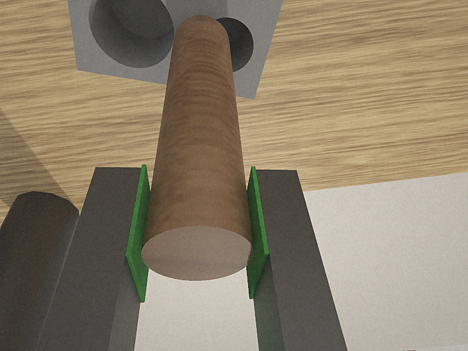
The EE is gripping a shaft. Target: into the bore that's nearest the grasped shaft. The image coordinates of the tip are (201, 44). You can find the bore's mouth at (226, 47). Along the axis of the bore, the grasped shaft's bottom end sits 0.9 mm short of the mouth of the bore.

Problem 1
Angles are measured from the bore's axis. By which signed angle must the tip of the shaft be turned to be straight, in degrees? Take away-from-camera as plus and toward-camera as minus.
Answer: +3°

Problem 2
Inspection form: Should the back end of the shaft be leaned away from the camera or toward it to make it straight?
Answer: The back end should be leaned 3° toward the camera.

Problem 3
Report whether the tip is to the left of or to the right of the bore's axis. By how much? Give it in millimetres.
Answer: left, 11.8 mm
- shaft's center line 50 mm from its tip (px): (200, 104)
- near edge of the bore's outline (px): (226, 17)
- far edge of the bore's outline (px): (226, 73)
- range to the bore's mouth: 16.5 cm
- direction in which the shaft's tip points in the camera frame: [-0.06, -0.74, 0.67]
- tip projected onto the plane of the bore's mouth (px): (201, 43)
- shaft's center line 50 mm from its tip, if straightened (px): (199, 98)
